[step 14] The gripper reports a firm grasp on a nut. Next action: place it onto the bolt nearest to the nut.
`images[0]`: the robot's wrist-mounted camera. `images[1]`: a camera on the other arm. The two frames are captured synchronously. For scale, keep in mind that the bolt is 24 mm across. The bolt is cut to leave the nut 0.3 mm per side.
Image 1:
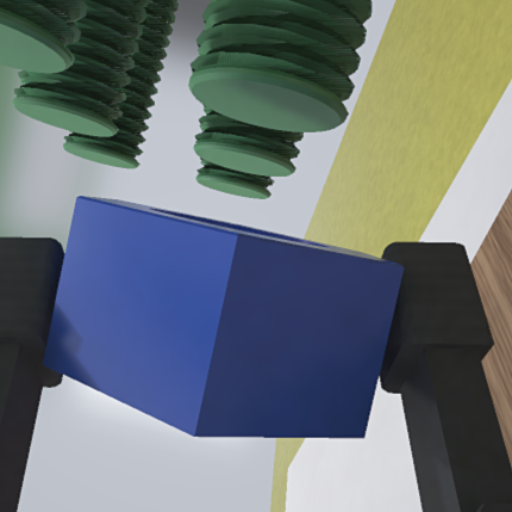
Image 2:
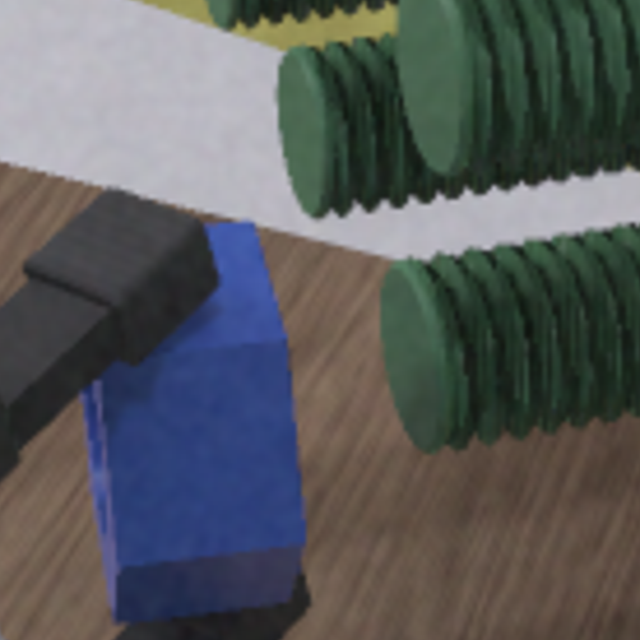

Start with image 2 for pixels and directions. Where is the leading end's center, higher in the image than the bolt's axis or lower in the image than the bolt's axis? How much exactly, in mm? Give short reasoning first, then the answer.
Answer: Leading end at (272, 412), bolt at (407, 358)
Gap along the axis ≈ 17.9 mm
Pushed straight on, it lands at (421, 386)
Its miss has a component of 30.0 px toward the bottom of the picture
Scale that way ≈ 8.59 px/mm
Offset = 30.0 / 8.59 = 3.5 mm
So: lower, 3.5 mm
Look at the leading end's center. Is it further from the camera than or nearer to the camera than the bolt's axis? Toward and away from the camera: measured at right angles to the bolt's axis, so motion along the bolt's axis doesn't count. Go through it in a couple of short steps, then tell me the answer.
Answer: Image 2: leading end at (272, 412), bolt at (407, 358)
Image 1: leading end at (239, 227), bolt at (265, 108)
Let g be the gap along the axis, d the offset away from image 2's camera, and s the offset downward in image 2
s ≈ 3.5 mm
In image 2 it looks 16.3 mm out along the axis: 0.96 g + 0.27 d = 16.3
In image 1 it looks 0.2 mm across the axis (right is positive): 0.65 d + 0.76 s = 0.2
Solving: g = 18.0 mm, d = -3.8 mm
So: nearer
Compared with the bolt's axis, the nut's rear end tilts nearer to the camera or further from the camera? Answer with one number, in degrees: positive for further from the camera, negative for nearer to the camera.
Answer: 5
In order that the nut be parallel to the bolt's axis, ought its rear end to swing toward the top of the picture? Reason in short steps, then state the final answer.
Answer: Leading end at (272, 412)
20 mm back along its center line: (97, 433)
If it were straight, that would be at (100, 442)
The difference has a component of 9.3 px toward the top of the picture
At about 8.91 px/mm, that's 9.3 / 8.91 = 1.0 mm
Its rear end leans asin(1.0 / 20) = 3° that way, so its leading end points toward the bottom of the picture
So: no
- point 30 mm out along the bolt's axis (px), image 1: (217, 313)
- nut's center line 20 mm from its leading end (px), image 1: (207, 372)
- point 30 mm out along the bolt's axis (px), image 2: (158, 401)
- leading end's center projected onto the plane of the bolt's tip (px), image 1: (269, 98)
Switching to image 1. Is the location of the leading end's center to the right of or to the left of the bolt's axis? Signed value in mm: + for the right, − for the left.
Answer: 0.2
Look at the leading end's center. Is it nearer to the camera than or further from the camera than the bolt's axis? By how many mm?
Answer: nearer, 5.2 mm
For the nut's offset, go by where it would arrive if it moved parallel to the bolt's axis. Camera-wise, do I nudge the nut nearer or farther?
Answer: farther
